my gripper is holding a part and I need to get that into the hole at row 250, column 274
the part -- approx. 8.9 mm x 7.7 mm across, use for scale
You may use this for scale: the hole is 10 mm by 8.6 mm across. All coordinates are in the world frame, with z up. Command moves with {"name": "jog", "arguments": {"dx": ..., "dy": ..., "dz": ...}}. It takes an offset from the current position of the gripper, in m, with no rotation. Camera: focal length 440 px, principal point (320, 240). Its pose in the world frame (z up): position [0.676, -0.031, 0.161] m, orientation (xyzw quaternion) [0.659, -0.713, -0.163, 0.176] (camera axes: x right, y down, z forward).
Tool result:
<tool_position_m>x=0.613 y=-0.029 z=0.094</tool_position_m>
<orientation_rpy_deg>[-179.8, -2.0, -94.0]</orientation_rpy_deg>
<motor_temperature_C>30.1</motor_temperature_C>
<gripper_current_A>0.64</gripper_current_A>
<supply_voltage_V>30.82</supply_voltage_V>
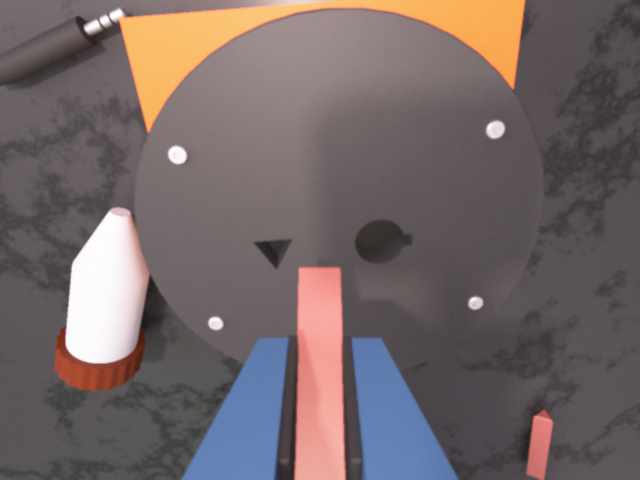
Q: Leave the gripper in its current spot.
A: {"name": "jog", "arguments": {"dx": 0.000, "dy": 0.000, "dz": 0.000}}
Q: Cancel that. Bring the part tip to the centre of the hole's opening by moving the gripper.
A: {"name": "jog", "arguments": {"dx": -0.001, "dy": 0.011, "dz": -0.014}}
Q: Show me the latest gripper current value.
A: 0.64 A
